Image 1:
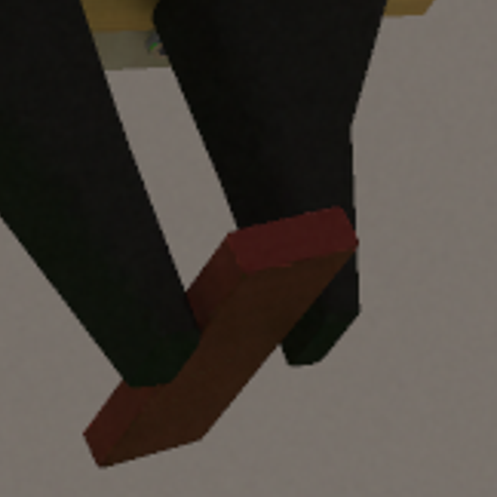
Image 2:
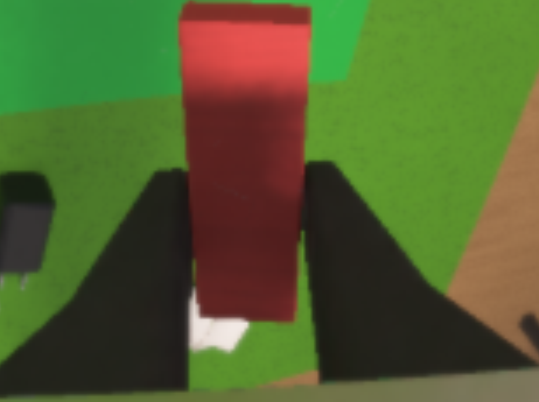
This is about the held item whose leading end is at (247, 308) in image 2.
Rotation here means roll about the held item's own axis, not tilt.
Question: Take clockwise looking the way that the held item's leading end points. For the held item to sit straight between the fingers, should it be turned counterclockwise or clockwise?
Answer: counterclockwise
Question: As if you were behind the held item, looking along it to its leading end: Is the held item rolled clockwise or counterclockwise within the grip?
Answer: clockwise
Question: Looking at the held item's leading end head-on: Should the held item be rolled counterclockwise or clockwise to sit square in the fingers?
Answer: clockwise
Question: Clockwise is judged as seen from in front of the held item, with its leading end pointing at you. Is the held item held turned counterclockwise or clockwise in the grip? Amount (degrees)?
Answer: counterclockwise, 6 degrees
